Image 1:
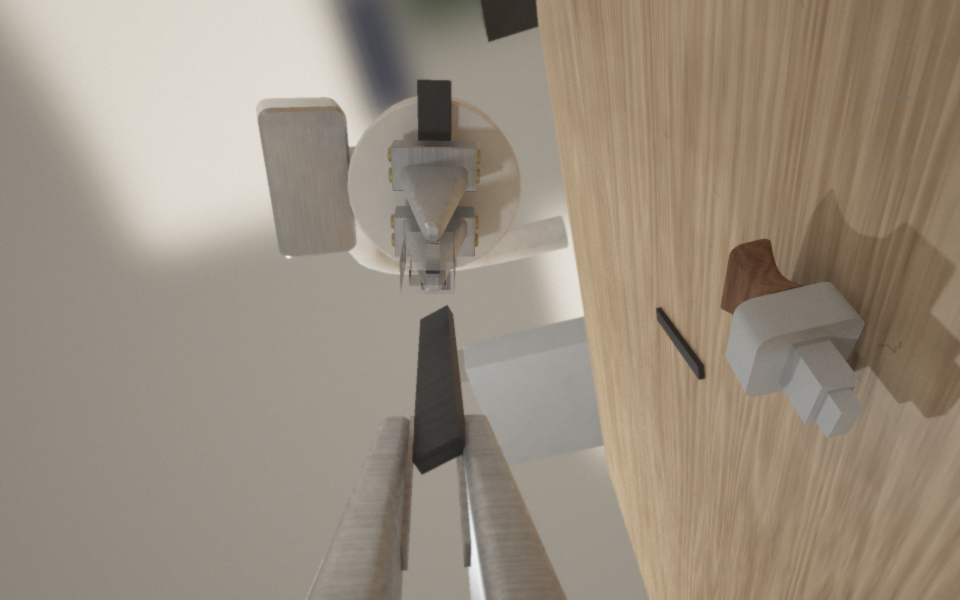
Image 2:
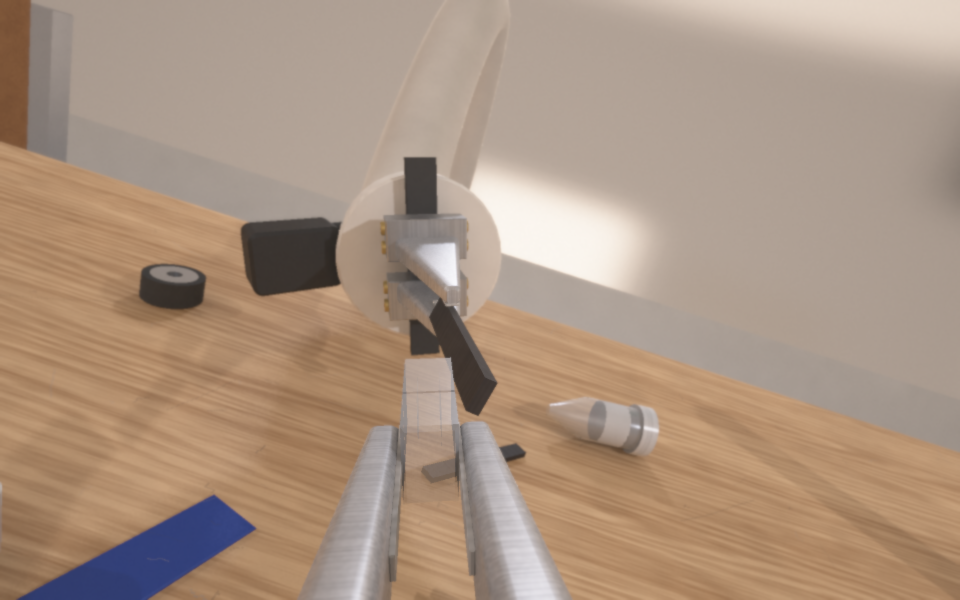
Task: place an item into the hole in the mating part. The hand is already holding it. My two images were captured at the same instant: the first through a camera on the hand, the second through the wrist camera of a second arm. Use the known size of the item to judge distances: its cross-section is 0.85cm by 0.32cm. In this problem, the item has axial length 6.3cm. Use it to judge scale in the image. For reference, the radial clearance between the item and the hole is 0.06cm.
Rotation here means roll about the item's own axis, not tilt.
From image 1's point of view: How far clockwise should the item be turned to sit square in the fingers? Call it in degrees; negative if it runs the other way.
29
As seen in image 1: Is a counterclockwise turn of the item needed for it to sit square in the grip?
No
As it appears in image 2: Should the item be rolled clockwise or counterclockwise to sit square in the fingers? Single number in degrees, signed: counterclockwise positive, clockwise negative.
29
